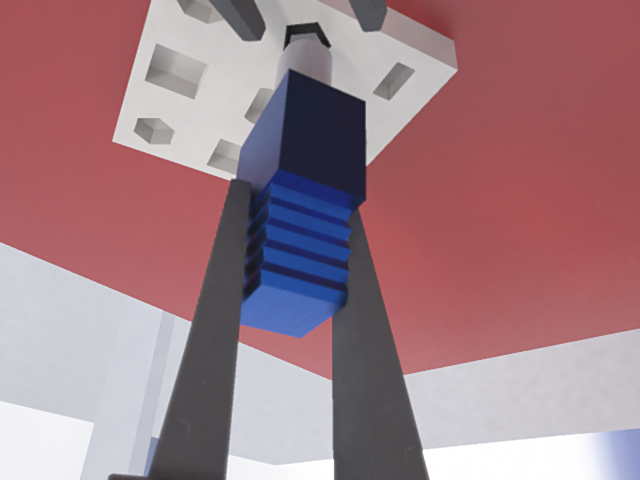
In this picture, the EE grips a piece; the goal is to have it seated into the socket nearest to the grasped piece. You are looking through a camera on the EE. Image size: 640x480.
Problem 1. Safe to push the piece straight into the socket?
No. Move the piece 0.9 mm towards the camera. Then guide it straight in.
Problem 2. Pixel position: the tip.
(306, 47)
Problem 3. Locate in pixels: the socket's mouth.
(305, 41)
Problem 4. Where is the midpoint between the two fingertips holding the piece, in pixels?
(293, 199)
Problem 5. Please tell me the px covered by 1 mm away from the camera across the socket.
2.5
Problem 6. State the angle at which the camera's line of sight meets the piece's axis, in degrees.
39 degrees
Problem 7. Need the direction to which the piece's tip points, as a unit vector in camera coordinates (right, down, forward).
[0.05, -0.84, 0.53]
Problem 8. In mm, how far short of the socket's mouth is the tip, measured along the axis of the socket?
1.6 mm
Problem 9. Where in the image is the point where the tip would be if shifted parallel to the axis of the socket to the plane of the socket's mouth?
(306, 44)
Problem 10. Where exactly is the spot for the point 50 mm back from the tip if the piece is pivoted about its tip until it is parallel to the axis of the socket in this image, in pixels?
(296, 161)
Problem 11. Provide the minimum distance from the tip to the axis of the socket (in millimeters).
1.0 mm
